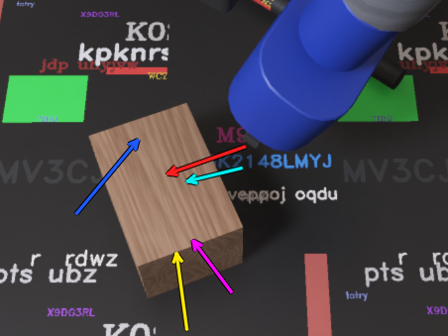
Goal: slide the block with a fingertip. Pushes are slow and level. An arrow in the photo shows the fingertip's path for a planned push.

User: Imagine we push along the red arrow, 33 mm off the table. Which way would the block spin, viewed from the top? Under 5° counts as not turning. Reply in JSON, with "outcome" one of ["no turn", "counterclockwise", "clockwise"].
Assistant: {"outcome": "counterclockwise"}
